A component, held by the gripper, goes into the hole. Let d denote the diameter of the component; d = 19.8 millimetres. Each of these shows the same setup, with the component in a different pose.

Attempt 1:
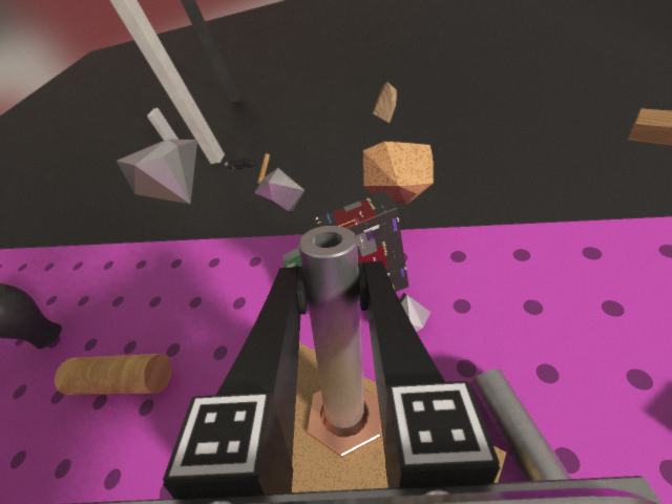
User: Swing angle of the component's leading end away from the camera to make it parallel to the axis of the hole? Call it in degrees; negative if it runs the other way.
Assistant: 0

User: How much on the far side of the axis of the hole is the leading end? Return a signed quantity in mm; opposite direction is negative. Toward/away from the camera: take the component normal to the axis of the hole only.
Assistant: 0.0

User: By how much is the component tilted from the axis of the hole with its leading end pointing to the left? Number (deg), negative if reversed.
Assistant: 0

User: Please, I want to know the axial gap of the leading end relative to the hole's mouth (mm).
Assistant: 3.7

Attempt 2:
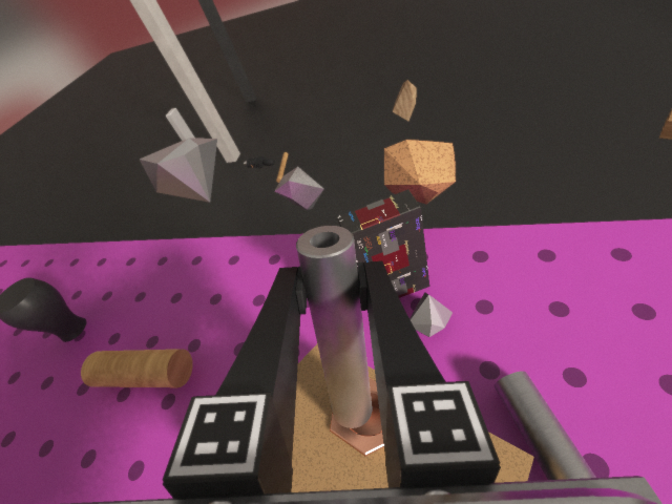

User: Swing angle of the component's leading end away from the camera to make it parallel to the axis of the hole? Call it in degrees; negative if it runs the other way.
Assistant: 0

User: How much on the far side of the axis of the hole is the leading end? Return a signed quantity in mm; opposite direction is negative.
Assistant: -0.1

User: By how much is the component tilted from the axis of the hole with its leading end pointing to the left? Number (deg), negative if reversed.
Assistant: -2

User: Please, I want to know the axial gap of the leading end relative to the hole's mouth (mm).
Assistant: 3.7

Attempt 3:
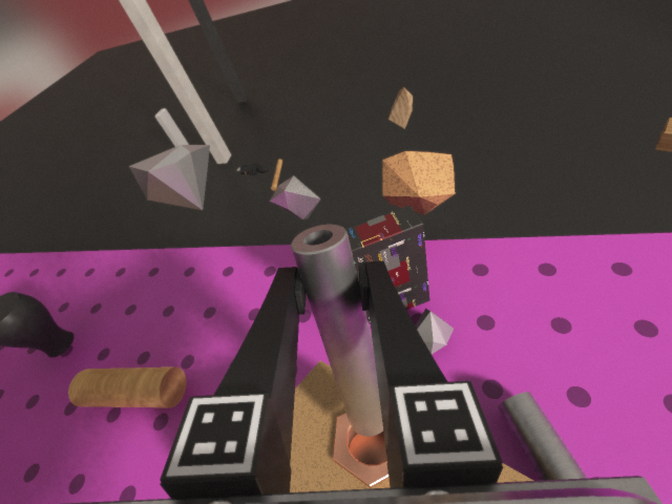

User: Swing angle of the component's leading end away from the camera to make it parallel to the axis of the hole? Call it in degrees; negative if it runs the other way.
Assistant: 4

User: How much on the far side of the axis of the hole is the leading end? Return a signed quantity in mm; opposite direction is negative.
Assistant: 5.2

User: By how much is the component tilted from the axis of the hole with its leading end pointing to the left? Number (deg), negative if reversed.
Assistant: -9

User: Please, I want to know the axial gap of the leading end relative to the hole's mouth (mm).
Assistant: 10.5

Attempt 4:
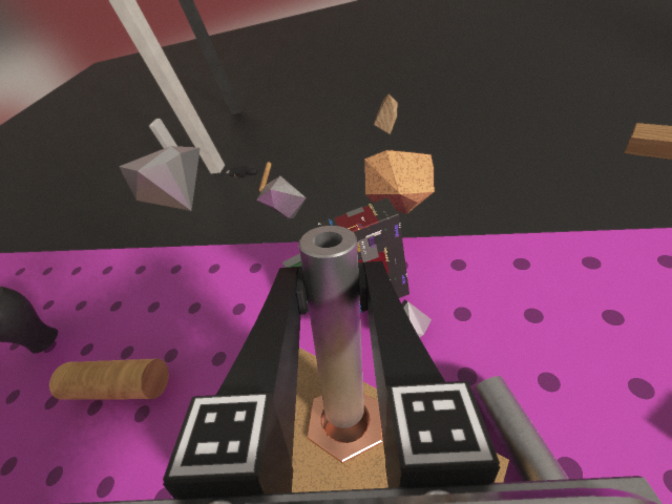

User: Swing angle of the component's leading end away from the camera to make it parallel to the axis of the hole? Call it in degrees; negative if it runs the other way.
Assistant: -2

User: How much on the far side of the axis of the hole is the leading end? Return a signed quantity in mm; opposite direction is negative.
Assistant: 2.6

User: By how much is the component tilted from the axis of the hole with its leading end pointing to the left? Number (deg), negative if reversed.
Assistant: -1

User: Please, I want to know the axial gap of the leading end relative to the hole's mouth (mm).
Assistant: 4.1

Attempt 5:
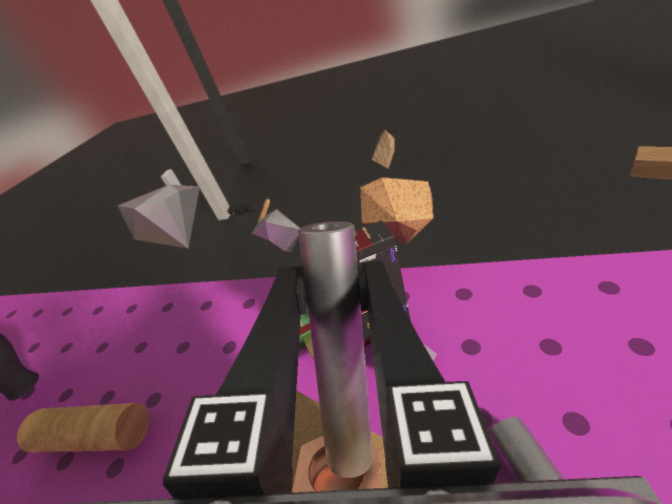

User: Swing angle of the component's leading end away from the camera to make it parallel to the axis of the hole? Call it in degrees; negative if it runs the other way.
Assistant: 10

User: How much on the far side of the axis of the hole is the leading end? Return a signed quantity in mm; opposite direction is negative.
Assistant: 1.9

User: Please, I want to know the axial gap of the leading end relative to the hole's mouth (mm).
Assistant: 3.6

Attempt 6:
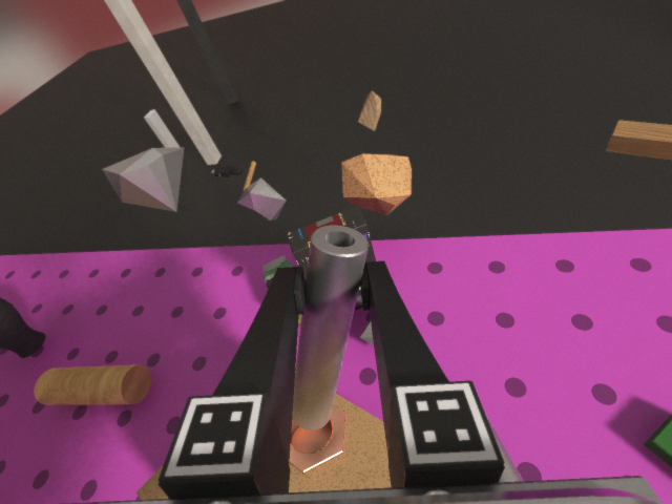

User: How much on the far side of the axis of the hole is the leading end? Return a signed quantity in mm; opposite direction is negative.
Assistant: 0.9

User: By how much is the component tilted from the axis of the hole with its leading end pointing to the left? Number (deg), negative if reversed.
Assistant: 12

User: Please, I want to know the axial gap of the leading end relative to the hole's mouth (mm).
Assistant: 13.5

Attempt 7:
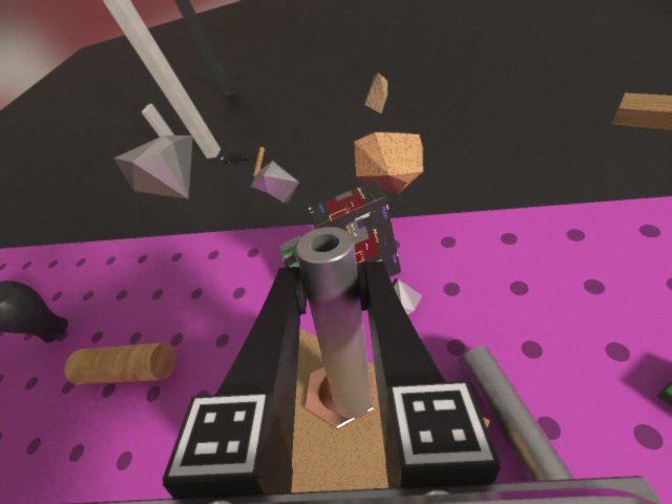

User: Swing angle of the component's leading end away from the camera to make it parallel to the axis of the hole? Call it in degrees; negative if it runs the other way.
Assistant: -2

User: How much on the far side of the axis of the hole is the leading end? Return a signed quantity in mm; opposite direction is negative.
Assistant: -9.4

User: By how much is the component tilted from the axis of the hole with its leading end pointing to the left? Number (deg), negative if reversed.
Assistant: -2

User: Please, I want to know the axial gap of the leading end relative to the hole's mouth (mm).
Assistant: 4.5

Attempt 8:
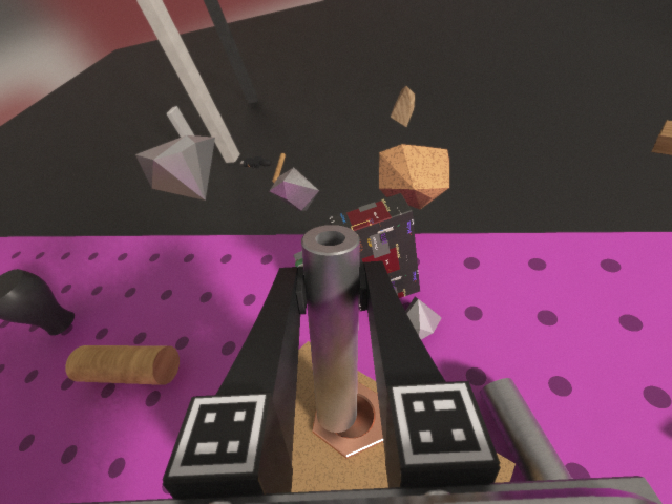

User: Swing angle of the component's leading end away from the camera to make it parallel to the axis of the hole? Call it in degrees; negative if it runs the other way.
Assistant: 1

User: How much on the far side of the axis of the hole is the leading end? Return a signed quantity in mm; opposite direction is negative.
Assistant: -0.8

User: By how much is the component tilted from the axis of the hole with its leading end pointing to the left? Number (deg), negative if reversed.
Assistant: 1

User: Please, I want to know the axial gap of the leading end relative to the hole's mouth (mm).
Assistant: 2.9
